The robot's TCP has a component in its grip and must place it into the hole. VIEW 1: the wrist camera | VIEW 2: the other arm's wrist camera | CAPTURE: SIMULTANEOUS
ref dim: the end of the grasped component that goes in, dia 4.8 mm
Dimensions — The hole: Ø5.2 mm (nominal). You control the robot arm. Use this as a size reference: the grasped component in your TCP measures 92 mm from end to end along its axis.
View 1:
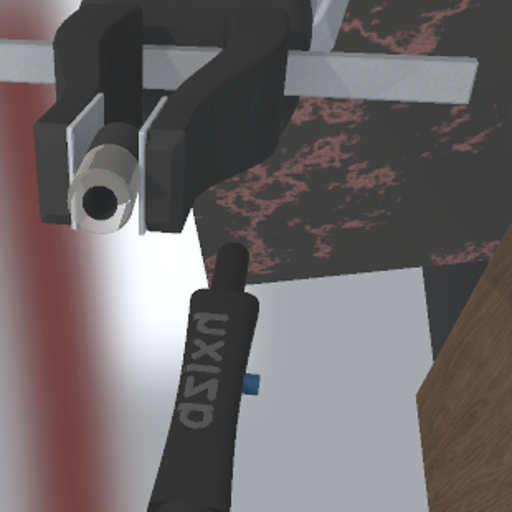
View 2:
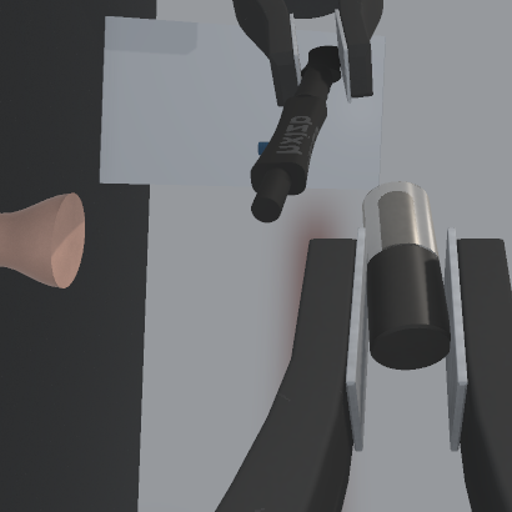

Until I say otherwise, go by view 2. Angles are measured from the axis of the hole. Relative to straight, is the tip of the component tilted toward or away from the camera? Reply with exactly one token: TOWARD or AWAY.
TOWARD
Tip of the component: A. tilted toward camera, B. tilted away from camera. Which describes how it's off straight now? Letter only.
A
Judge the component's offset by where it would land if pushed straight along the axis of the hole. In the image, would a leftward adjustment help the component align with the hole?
No
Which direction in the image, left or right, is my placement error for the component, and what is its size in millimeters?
Left, 19.9 mm
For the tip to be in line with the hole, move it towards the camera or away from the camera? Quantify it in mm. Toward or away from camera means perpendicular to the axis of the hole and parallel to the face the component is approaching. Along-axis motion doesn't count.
Towards, 6.7 mm
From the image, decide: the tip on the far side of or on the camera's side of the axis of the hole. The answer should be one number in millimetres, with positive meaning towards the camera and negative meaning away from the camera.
-6.7
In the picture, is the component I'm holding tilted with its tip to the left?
Yes
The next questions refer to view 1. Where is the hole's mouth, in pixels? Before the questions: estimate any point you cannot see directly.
[99, 203]
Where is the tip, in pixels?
[233, 254]
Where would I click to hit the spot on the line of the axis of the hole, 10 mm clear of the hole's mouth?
[89, 229]
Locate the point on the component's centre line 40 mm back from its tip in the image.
[194, 482]
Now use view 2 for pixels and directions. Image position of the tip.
[265, 210]
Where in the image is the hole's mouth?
[395, 203]
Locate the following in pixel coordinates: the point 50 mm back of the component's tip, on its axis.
[308, 102]
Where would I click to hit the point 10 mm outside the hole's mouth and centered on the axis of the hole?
[390, 158]
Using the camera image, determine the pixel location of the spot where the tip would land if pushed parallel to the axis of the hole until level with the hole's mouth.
[263, 234]
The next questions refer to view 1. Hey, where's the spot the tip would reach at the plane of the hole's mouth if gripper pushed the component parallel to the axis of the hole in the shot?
[233, 240]
